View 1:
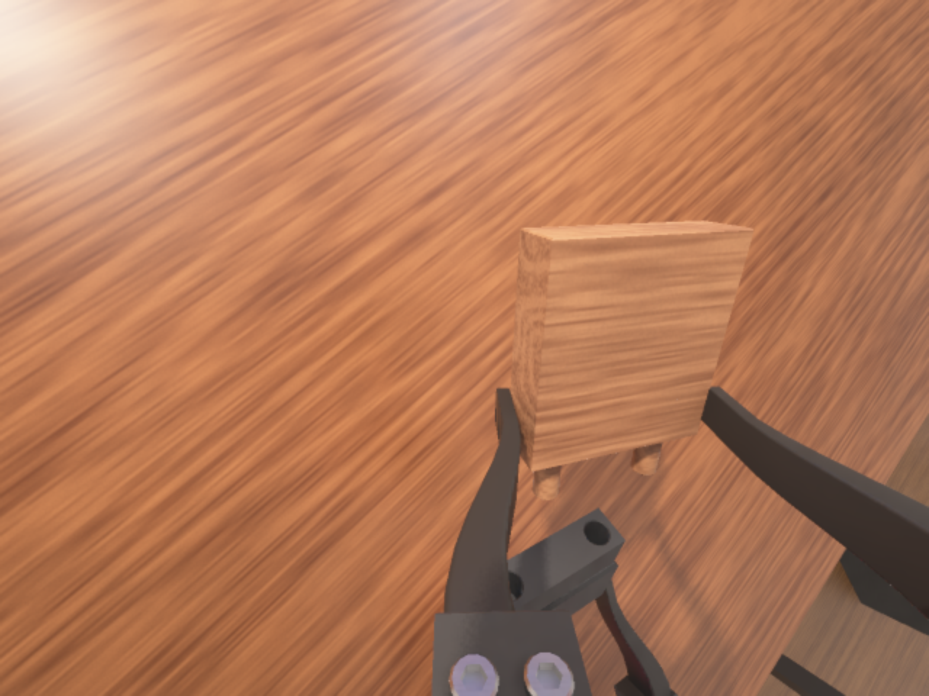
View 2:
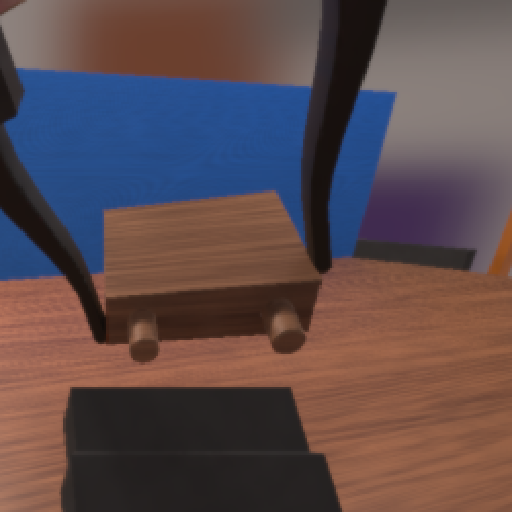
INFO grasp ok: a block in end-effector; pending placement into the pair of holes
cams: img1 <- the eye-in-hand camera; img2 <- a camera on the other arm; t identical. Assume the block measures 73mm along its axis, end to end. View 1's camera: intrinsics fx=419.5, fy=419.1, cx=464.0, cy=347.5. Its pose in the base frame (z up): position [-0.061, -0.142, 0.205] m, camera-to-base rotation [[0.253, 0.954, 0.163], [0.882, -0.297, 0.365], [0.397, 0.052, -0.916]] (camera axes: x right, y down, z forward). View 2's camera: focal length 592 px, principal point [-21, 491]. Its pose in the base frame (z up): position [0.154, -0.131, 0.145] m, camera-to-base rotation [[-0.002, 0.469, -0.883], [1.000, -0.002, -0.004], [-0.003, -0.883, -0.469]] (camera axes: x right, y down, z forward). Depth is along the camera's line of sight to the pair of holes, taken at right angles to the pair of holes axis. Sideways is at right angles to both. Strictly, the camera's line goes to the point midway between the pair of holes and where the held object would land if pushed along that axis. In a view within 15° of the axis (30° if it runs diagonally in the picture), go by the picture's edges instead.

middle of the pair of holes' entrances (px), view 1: [555, 557]
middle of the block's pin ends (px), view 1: [595, 479]
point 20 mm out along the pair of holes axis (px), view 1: [565, 526]
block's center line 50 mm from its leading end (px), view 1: [622, 323]
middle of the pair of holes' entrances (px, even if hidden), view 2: [171, 404]
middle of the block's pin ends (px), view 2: [215, 347]
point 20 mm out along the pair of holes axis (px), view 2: [158, 335]
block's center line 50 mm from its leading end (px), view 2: [192, 255]
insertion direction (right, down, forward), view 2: [0.00, 0.88, -0.47]
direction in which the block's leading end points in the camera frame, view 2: [-0.13, 0.73, -0.67]
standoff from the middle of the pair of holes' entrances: 22.0 mm
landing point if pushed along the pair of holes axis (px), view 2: [233, 421]
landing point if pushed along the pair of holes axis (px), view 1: [581, 516]
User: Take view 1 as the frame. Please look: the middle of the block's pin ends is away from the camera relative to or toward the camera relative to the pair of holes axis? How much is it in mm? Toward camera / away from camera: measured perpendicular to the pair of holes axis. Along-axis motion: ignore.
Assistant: away, 16.9 mm
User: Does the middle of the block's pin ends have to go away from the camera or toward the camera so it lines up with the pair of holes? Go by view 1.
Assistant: toward
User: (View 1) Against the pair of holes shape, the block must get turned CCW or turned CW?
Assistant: CCW
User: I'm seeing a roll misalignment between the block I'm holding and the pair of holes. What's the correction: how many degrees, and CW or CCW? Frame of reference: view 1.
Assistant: 10° CCW
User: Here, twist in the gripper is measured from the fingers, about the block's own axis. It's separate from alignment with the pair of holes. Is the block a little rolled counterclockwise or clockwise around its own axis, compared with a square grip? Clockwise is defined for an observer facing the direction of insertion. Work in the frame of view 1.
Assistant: counterclockwise
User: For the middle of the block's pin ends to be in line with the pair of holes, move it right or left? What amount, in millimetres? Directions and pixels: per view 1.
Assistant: left, 3.3 mm
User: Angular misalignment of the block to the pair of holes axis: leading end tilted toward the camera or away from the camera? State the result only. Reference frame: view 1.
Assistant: toward
